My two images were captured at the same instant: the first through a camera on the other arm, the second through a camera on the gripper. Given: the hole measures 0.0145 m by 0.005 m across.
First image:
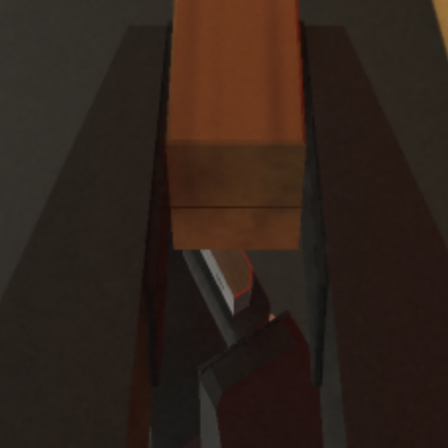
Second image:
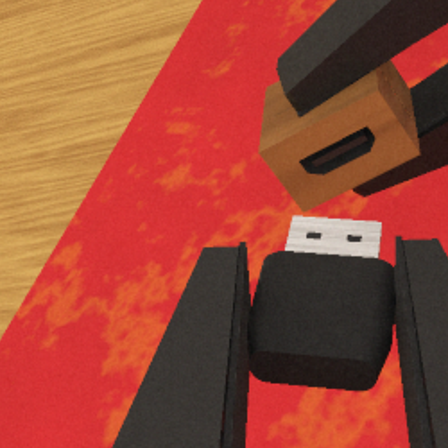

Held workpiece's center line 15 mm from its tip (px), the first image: [224, 275]
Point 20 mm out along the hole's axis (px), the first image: [236, 230]
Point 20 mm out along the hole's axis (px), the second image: [341, 223]
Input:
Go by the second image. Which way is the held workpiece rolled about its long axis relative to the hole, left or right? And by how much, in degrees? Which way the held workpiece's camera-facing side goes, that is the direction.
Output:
30 degrees right
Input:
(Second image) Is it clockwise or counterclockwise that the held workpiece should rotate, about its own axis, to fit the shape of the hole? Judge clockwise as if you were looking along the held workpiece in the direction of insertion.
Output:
Counterclockwise
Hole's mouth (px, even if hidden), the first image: [236, 155]
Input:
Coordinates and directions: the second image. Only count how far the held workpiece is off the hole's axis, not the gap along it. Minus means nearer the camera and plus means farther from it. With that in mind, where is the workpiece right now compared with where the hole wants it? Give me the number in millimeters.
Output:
-2 mm
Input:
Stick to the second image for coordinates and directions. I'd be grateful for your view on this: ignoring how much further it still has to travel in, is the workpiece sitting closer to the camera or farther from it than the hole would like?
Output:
closer
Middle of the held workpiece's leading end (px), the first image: [223, 245]
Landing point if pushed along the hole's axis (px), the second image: [336, 144]
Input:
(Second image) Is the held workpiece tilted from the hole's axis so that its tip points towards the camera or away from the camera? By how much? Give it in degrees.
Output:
5 degrees towards
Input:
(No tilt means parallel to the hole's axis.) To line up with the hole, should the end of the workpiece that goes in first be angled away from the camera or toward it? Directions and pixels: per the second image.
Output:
away
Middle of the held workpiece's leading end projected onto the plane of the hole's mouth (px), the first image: [221, 158]
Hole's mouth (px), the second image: [339, 153]
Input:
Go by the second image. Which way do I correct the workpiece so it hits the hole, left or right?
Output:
right
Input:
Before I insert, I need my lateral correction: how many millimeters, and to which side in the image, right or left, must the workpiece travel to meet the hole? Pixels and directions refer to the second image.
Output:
1 mm, right
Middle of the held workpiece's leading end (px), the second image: [337, 228]
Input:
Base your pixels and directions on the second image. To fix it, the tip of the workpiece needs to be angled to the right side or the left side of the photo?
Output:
It needs to be angled to the left side.
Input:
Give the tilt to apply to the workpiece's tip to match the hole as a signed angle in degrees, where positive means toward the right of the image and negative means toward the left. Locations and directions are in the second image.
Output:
-8°
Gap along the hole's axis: 24 mm
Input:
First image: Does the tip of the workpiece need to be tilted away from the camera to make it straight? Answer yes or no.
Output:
yes
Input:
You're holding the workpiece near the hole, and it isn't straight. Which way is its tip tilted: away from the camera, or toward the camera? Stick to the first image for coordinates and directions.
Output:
toward
